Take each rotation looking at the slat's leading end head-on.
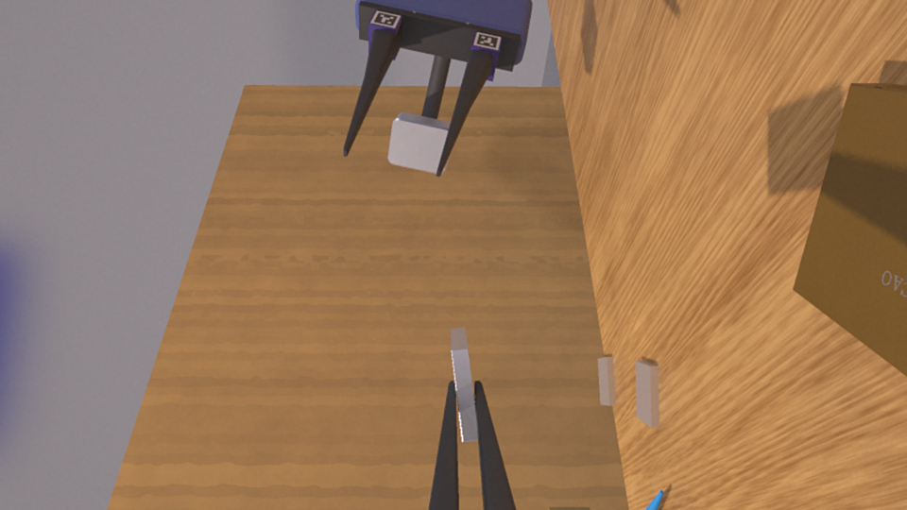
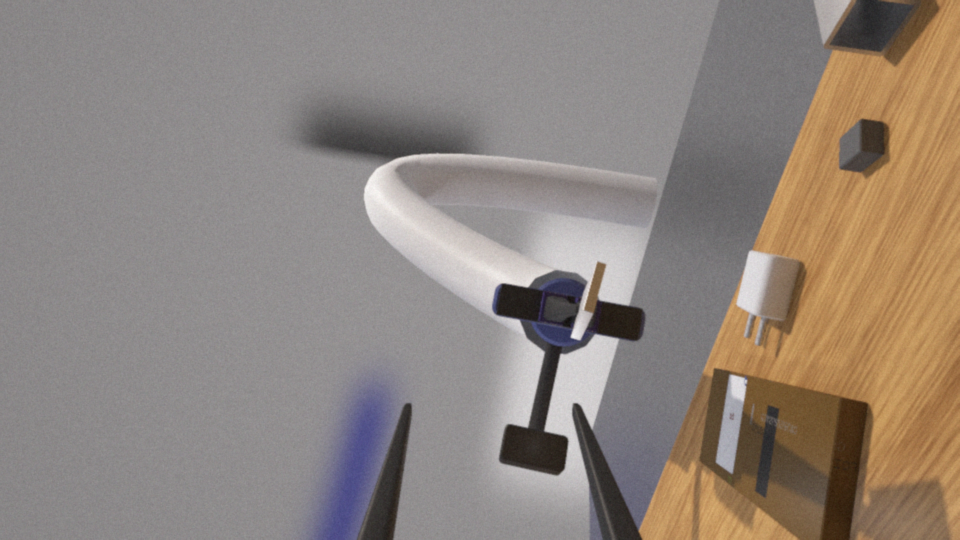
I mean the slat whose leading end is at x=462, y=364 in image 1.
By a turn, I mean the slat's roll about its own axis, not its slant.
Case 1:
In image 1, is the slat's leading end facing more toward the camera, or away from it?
away

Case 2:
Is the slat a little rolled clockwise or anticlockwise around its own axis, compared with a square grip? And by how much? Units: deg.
clockwise, 7 deg

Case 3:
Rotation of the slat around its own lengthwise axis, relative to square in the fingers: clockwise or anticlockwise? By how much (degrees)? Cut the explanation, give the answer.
clockwise, 7 deg
